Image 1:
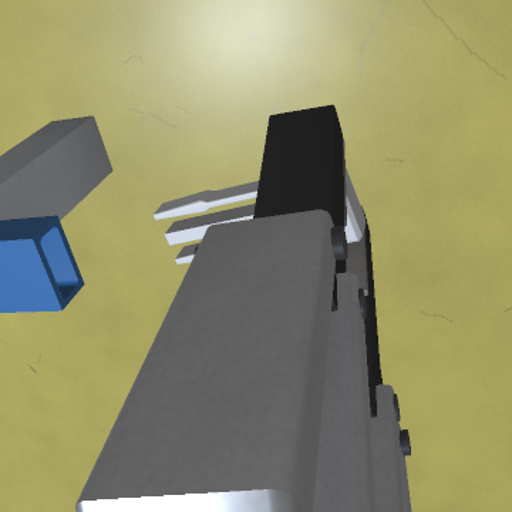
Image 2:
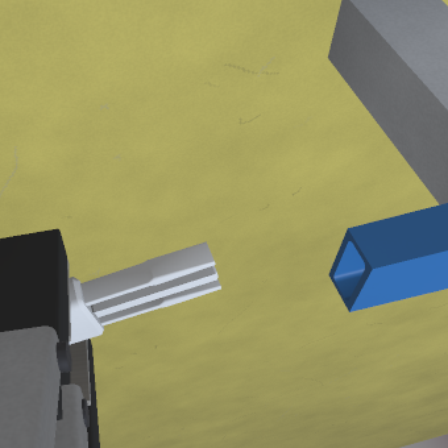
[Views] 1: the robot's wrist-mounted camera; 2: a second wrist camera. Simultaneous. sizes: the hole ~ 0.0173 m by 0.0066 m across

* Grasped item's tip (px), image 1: (170,233)
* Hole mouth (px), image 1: (60,262)
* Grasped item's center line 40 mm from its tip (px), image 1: (320,201)
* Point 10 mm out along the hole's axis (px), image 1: (95,260)
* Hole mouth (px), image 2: (348,272)
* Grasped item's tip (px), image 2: (214,265)
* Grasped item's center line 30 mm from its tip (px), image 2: (90,305)
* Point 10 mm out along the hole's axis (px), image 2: (301,283)
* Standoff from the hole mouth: 26 mm
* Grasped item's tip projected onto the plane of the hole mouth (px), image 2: (327,237)
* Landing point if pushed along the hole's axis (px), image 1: (81,239)

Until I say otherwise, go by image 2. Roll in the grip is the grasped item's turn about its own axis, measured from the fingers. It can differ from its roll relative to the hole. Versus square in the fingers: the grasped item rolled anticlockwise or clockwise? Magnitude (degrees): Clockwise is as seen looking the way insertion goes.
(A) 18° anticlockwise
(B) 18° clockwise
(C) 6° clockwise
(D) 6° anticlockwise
B

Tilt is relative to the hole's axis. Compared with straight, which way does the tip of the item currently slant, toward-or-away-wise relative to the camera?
Toward the camera

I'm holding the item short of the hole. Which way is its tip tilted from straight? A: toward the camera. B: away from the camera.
A

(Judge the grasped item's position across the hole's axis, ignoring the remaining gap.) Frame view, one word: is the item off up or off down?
up

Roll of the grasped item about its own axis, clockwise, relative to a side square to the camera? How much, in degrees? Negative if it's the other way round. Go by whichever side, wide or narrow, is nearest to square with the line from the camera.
-26

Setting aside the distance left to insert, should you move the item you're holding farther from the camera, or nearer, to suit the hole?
Nearer

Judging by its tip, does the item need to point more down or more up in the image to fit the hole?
down

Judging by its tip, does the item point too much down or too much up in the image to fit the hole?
up

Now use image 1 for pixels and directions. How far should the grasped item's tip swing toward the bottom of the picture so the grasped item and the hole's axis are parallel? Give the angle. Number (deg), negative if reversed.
-7

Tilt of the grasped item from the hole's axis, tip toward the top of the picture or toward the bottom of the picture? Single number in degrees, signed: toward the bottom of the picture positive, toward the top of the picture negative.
7
